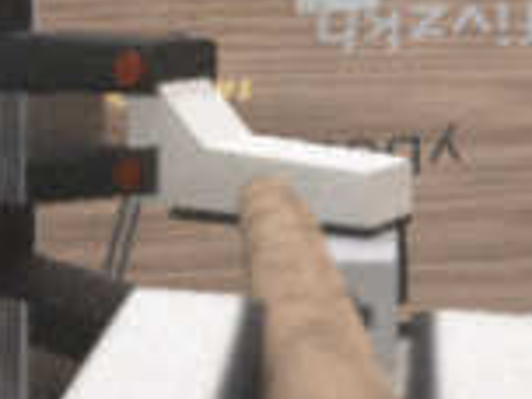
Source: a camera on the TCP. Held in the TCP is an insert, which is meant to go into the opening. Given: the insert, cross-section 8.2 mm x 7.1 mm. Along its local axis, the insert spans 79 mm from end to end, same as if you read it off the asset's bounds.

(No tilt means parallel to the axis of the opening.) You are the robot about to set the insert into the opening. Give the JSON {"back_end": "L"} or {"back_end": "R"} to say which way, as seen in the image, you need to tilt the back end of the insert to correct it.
{"back_end": "L"}
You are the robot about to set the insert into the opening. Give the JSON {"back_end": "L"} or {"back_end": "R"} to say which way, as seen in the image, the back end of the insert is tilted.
{"back_end": "R"}
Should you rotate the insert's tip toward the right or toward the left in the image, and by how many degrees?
Toward the right, 9°
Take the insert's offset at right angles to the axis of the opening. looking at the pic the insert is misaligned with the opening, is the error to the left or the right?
to the left
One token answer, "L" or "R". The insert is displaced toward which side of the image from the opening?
L
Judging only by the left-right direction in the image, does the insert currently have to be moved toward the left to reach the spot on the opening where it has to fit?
No
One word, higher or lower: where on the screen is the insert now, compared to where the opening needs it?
higher
